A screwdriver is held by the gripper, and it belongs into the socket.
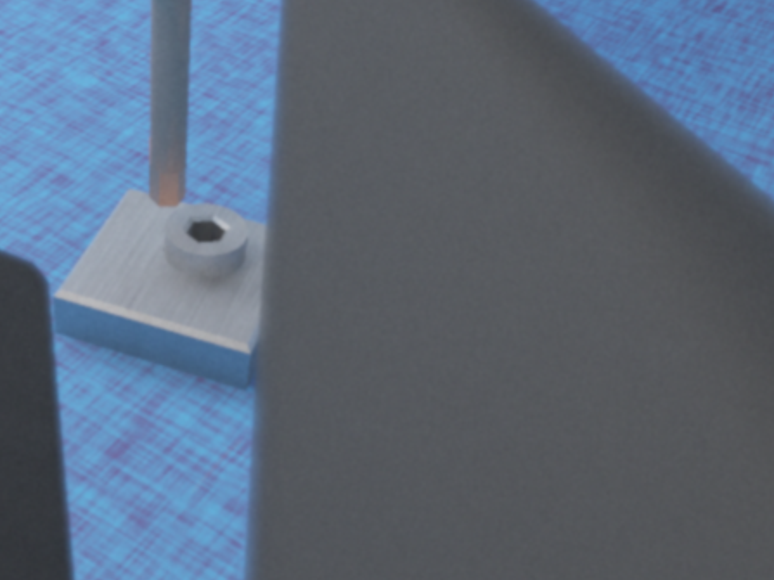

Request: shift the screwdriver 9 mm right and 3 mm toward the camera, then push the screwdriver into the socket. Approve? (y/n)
No. Twist the screwdriver 5.5° counterclockwise, as seen from its upper end. Then make that move, and push it straight in.
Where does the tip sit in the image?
(167, 198)
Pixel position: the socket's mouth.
(206, 228)
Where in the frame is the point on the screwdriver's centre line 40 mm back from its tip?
(170, 46)
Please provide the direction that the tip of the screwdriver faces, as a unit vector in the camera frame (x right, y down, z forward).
[-0.01, 0.78, 0.63]
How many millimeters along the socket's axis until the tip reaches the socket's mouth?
6 mm
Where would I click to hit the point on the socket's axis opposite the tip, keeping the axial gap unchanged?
(207, 207)
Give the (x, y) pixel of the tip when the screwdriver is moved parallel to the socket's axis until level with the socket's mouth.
(166, 219)
